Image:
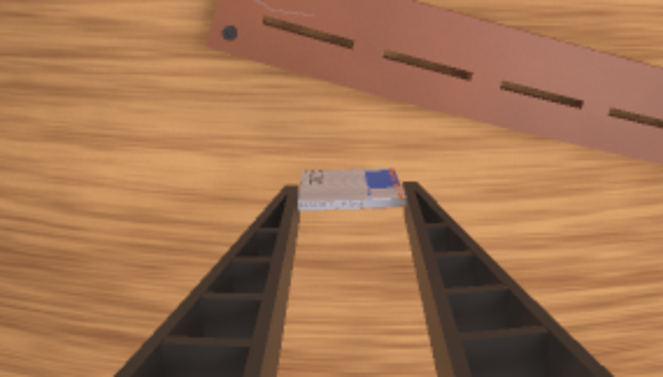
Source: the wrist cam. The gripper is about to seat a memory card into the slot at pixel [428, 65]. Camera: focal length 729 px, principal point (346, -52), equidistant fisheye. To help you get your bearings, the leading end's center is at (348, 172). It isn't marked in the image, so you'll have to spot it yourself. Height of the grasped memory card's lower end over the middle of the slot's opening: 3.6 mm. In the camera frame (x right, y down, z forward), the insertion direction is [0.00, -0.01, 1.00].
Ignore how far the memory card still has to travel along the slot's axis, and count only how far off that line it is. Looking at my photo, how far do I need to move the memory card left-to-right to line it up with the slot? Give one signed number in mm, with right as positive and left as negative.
+21.0 mm

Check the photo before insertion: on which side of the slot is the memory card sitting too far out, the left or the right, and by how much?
The left, 21.0 mm

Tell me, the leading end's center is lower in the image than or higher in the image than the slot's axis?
lower

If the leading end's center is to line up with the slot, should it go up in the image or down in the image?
up

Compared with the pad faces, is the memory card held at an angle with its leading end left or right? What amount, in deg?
left, 1.5°

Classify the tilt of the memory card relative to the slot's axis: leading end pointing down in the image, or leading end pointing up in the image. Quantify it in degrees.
down, 5.4°

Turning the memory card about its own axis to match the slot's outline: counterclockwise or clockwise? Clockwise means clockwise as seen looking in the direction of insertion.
clockwise

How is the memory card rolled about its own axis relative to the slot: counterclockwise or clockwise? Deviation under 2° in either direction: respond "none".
counterclockwise

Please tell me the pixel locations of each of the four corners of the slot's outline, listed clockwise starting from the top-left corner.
(385, 49), (473, 72), (470, 81), (382, 57)

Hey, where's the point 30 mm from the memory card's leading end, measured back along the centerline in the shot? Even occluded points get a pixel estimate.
(352, 202)

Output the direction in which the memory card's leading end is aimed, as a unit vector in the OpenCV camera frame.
[-0.03, 0.08, 1.00]

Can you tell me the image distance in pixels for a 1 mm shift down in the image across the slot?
3.7

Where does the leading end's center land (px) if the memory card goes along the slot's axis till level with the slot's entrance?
(348, 168)

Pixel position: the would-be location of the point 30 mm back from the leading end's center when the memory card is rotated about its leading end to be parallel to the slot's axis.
(348, 214)
